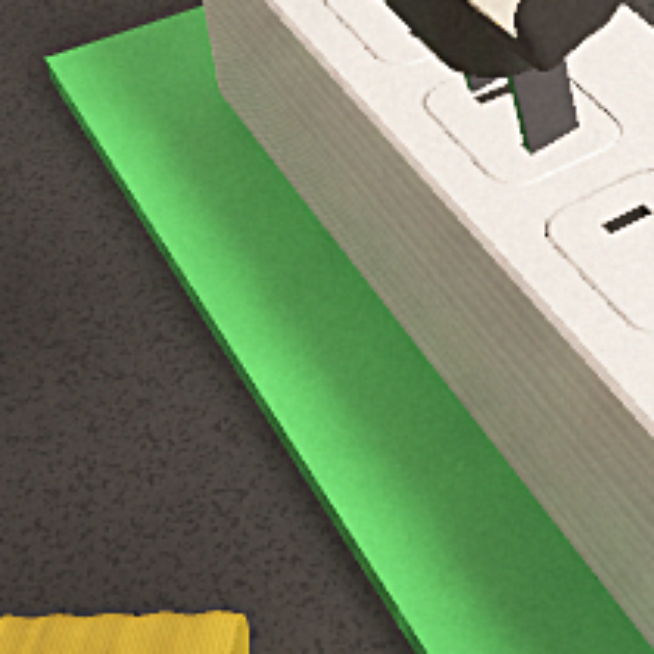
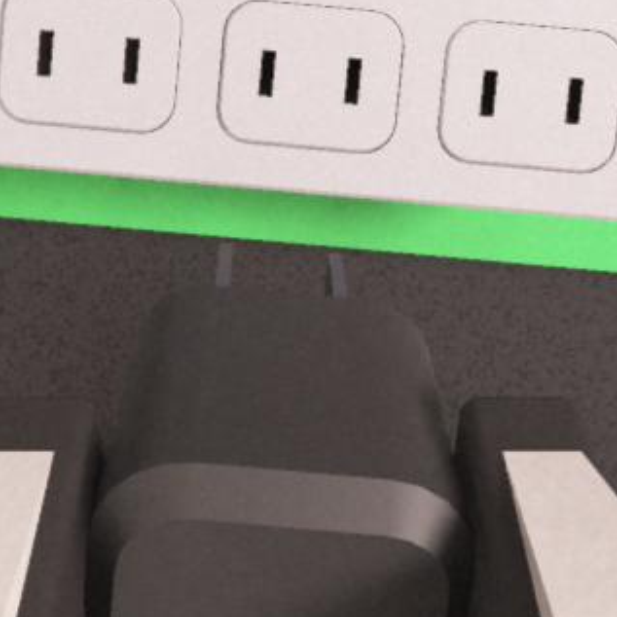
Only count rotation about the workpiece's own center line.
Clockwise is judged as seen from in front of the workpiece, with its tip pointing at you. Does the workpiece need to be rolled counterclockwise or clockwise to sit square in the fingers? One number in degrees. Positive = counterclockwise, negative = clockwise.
-6
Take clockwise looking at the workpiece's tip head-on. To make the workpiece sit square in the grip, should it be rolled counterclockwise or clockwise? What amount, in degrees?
Clockwise, 6°
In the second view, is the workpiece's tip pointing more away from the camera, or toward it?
Away
